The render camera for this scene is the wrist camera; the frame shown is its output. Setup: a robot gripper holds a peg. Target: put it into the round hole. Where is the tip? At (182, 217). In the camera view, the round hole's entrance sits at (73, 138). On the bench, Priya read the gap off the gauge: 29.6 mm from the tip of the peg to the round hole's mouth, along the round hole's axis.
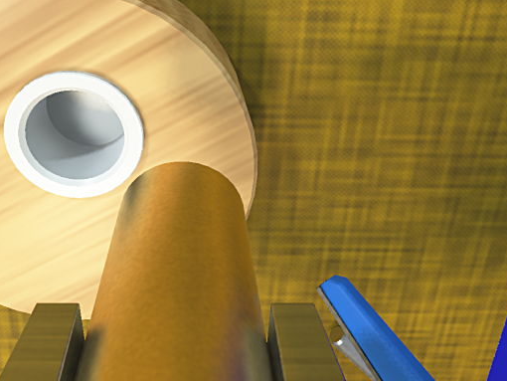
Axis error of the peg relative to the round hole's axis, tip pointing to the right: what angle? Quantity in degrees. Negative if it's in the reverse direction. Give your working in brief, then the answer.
Tip at (182, 217)
30 mm back along its center line: (176, 336)
If it were straight, that would be at (180, 338)
The difference has a component of 4.4 px to the left
At about 6.6 px/mm, that's 4.4 / 6.6 = 0.7 mm
Its back end leans asin(0.7 / 30) = 1° that way, so its tip points to the right
Final answer: 1

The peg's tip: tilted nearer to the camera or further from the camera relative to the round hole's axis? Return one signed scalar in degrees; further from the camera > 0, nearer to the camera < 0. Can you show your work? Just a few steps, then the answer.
If it were straight, the peg would be seen about 36° from end-on
It's seen about 35° from end-on
Its back end leans 36 - 35 = 1° nearer to the camera, so its tip points further from the camera
Final answer: 1
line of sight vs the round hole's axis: 29°
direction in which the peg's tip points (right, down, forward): [0.00, -0.32, 0.95]
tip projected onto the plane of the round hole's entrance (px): (182, 150)
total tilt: 1°
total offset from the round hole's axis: 29.0 mm
